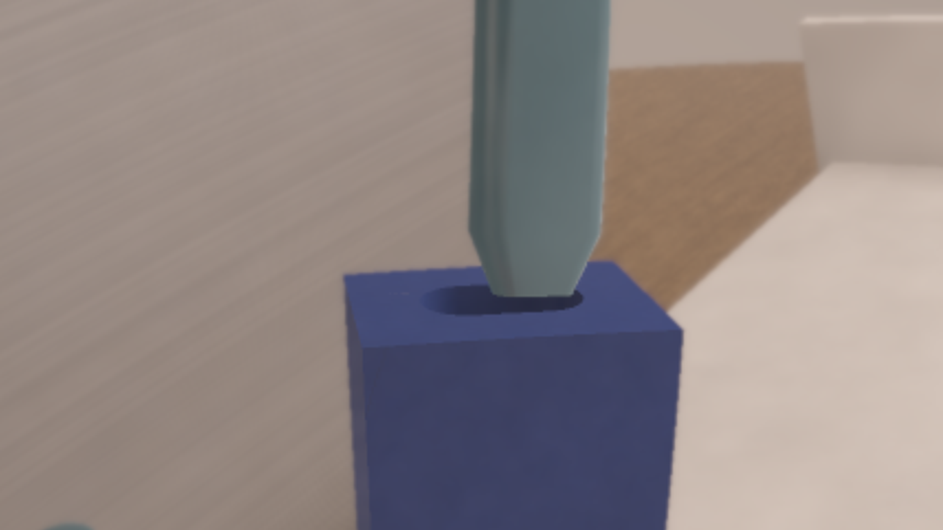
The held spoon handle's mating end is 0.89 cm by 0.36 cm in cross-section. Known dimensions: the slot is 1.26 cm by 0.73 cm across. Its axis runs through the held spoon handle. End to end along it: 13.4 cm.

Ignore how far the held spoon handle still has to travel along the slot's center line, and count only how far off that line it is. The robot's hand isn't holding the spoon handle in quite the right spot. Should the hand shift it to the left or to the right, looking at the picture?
It should shift it to the left.
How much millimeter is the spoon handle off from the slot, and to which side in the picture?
2 mm to the right
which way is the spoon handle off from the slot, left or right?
right
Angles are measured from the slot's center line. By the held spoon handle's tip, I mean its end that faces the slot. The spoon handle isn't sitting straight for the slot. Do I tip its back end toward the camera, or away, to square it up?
Toward
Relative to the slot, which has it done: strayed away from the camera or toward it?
toward
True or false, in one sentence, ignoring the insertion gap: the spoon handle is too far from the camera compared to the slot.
False, it is not too far from the camera.
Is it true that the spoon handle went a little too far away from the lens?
No
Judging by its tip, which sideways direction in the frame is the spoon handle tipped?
Left
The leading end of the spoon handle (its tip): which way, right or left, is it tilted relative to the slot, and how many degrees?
Left, 1.9°
